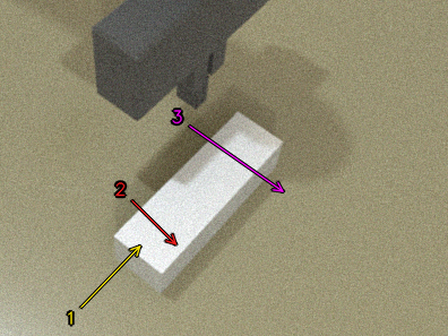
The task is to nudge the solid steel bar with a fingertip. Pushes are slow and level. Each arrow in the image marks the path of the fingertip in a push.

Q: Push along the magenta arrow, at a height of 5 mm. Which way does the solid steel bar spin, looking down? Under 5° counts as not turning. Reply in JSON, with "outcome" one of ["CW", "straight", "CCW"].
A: {"outcome": "CW"}

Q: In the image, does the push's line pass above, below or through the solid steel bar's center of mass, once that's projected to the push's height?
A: Above it

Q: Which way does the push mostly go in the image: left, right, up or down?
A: right
